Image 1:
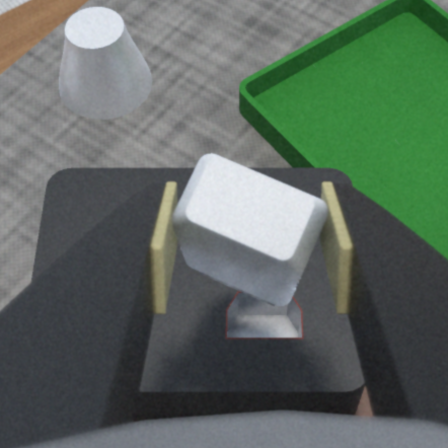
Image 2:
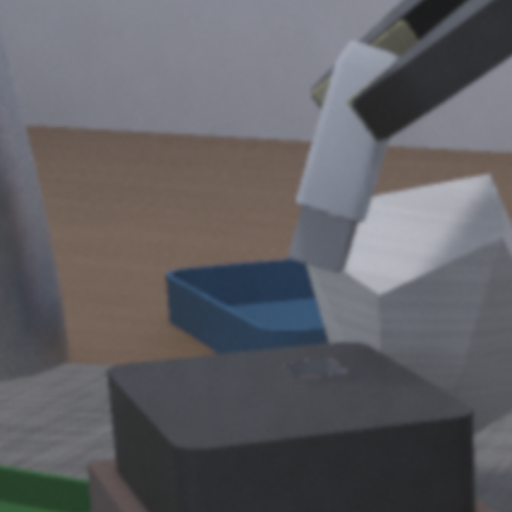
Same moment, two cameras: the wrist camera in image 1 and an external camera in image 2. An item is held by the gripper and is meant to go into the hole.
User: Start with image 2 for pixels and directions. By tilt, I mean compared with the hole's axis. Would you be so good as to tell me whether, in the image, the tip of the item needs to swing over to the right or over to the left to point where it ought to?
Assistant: It needs to swing 19° over to the right.
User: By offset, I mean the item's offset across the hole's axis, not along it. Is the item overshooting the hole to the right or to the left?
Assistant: right
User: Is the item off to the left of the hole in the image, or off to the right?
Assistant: It's off to the right.
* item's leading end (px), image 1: [247, 265]
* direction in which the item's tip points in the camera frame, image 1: [0.00, 0.22, 0.97]
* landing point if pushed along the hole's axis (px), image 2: [322, 371]
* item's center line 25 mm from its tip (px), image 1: [248, 243]
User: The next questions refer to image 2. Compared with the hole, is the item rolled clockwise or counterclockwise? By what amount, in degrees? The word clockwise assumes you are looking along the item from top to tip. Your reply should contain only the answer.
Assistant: 24 deg clockwise
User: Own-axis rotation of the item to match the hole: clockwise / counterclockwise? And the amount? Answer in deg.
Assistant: 24 deg counterclockwise
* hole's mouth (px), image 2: [313, 367]
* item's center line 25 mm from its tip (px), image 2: [344, 167]
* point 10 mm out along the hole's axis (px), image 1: [265, 296]
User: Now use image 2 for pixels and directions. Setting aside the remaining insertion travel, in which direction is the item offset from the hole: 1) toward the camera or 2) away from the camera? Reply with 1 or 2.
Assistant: 1
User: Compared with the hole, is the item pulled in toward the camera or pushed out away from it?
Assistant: Pulled in
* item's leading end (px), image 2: [316, 264]
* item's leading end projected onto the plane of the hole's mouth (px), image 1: [246, 317]
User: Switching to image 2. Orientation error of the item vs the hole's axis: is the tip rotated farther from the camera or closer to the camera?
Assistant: closer
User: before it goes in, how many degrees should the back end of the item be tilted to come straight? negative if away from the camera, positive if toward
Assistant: +6°
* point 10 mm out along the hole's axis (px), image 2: [311, 329]
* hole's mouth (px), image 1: [264, 314]
